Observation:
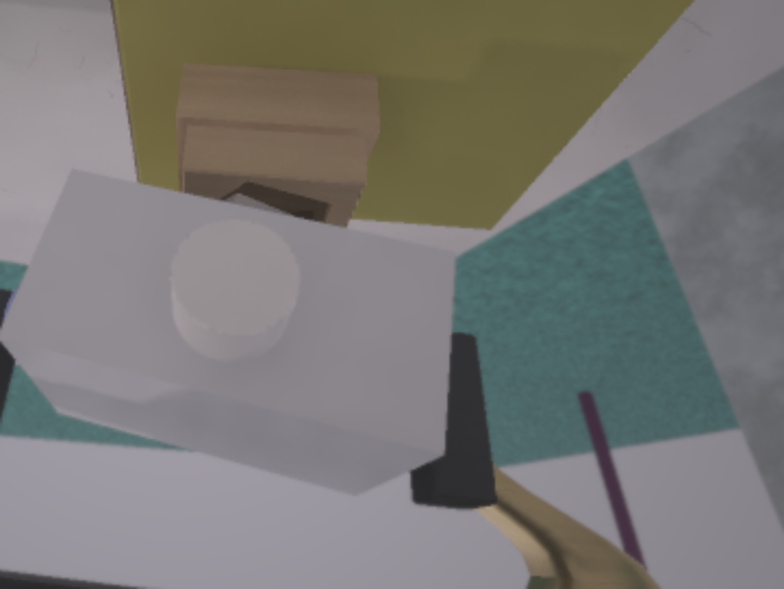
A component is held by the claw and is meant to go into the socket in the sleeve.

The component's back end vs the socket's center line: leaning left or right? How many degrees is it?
8.9° left
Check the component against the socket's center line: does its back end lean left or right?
Left
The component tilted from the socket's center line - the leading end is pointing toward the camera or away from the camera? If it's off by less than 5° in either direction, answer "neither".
neither
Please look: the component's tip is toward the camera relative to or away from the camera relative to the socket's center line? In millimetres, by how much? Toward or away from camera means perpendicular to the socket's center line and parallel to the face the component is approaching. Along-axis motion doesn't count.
0.4 mm away
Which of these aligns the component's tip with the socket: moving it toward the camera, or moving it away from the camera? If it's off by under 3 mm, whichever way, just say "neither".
neither
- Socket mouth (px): (264, 222)
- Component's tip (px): (253, 232)
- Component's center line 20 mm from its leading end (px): (229, 329)
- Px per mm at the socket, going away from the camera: 2.8
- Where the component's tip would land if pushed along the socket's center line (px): (253, 223)
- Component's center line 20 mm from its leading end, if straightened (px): (247, 333)
